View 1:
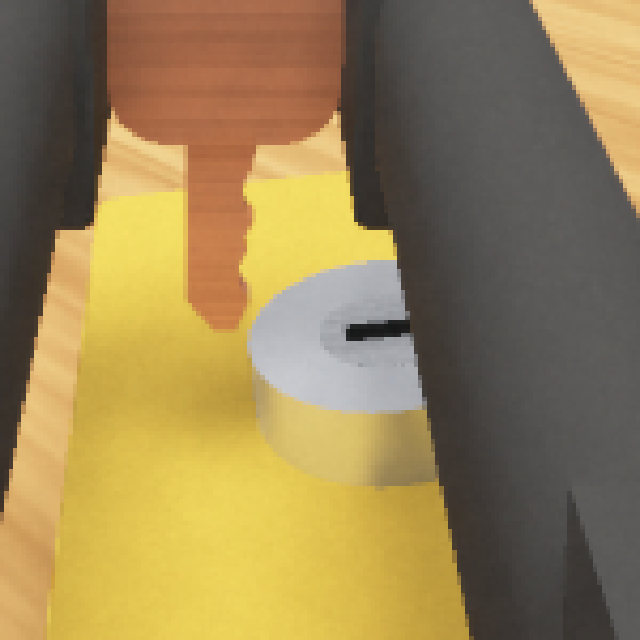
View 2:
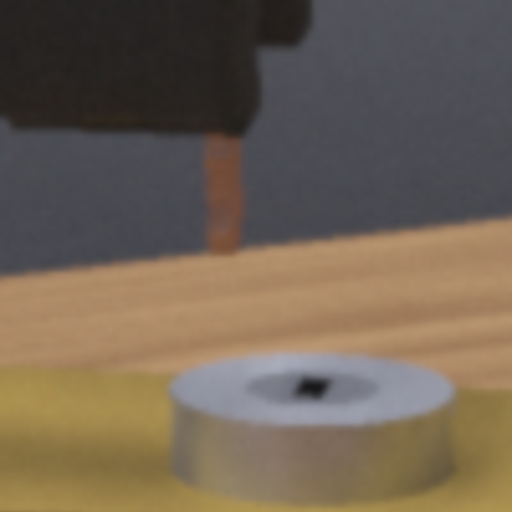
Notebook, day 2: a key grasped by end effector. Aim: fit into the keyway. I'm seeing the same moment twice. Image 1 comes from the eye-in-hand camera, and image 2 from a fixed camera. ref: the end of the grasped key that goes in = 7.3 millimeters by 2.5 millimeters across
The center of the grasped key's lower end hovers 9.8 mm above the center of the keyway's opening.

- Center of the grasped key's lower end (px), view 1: (224, 322)
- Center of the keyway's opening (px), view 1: (382, 330)
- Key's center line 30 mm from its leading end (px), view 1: (224, 27)
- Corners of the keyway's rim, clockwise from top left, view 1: (343, 326), (418, 317), (422, 334), (346, 342)
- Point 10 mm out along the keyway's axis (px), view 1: (373, 241)
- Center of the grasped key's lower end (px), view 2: (224, 252)
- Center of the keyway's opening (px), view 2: (312, 388)
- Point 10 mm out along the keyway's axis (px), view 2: (312, 289)
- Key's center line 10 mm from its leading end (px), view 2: (222, 160)
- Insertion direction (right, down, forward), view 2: [0.01, 0.99, 0.14]
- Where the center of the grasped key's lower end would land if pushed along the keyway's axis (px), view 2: (224, 345)
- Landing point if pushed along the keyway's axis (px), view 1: (236, 414)

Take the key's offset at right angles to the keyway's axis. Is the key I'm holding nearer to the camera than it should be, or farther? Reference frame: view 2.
It's farther than it should be.

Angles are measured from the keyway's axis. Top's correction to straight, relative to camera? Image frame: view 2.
6° away from the camera.

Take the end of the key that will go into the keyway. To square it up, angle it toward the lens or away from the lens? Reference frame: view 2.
Toward the lens

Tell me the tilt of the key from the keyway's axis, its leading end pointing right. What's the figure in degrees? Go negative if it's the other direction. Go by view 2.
+1

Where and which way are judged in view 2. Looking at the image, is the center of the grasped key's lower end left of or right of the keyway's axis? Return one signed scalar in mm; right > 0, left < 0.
-9

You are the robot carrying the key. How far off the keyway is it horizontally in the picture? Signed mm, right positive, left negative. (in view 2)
-9 mm
